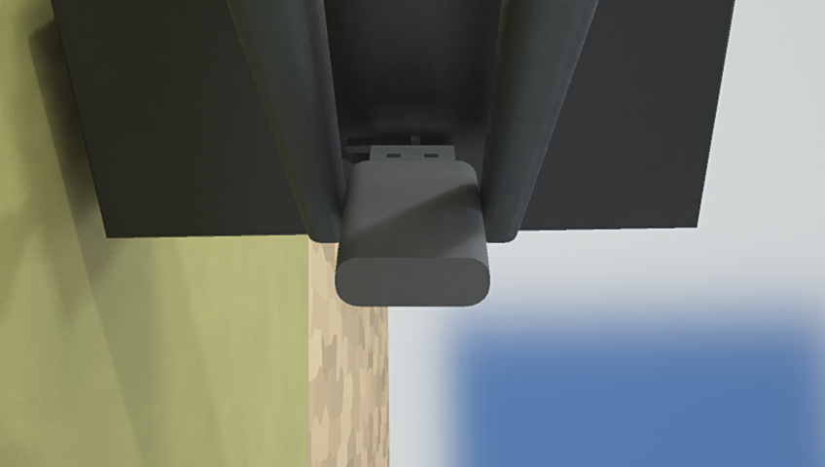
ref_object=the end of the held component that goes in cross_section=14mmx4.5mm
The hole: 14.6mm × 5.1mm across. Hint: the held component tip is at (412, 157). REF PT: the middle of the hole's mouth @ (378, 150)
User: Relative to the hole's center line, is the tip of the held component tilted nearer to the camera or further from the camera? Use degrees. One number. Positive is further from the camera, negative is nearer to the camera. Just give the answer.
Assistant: -0.3
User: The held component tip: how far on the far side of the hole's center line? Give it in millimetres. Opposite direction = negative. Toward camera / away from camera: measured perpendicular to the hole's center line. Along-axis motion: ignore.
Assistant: -0.6
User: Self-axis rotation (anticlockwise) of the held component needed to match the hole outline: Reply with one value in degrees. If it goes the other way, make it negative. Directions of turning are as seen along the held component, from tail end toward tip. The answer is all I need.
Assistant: 1.3
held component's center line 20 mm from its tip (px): (412, 213)
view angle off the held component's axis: 25.1°
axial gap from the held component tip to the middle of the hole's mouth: 3.1 mm
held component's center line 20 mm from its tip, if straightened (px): (412, 213)
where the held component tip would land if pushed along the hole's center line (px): (412, 149)
